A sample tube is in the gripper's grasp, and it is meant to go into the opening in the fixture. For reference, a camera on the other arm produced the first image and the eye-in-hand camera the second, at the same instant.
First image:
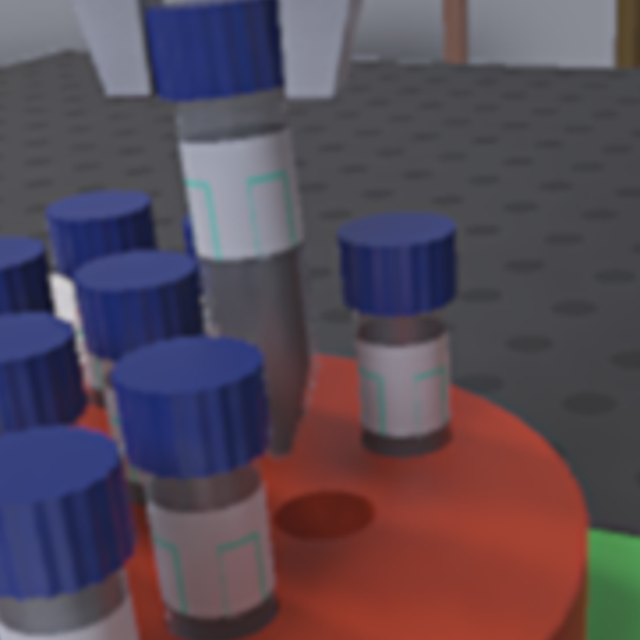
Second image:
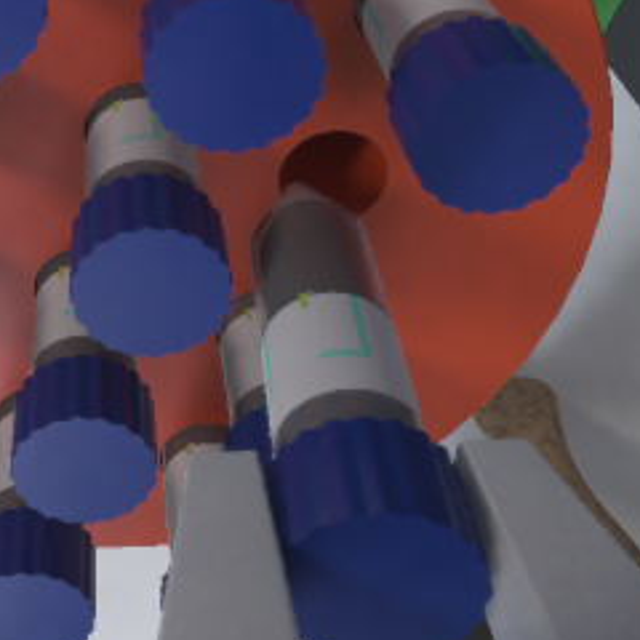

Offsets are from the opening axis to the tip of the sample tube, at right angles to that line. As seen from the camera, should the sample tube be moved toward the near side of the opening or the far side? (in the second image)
far
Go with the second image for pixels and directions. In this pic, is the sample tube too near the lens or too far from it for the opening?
Too near
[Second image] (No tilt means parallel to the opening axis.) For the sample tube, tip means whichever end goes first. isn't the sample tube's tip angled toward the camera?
no
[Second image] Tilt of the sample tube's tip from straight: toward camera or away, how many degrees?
Away, 4°
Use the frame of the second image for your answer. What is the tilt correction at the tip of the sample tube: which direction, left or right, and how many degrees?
Left, 2°
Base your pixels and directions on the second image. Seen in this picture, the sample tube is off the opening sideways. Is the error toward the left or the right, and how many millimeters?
Toward the left, 5.8 mm
